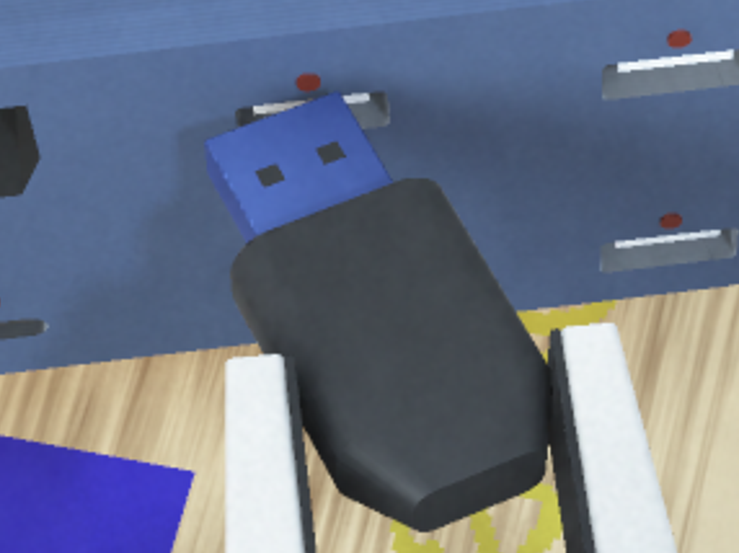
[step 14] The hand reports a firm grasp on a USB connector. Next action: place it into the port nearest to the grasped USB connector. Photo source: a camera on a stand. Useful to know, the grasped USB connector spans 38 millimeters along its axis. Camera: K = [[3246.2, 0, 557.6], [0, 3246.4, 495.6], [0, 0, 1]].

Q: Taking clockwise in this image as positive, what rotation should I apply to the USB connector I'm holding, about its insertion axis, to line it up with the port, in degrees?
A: -3°
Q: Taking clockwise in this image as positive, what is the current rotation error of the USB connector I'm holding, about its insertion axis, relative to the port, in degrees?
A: +3°
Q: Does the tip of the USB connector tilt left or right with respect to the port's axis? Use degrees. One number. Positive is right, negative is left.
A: -19
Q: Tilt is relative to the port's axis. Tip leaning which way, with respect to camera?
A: Away from the camera.
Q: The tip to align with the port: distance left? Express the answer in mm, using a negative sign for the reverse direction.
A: -3.4
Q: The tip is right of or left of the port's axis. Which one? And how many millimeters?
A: left, 3.4 mm
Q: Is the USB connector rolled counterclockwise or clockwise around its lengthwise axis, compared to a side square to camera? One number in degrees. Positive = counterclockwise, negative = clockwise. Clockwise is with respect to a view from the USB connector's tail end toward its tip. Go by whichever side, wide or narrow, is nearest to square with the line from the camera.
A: -15
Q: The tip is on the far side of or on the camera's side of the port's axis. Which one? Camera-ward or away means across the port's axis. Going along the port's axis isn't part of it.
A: camera's side
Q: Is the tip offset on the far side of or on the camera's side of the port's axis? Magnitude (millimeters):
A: camera's side, 4.3 mm
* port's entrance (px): (313, 117)
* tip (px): (272, 130)
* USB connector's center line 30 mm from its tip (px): (432, 408)
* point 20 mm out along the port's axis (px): (338, 323)
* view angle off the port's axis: 56°
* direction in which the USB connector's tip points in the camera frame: [-0.45, -0.76, 0.46]
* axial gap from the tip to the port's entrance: 3.8 mm
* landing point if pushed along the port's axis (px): (268, 91)
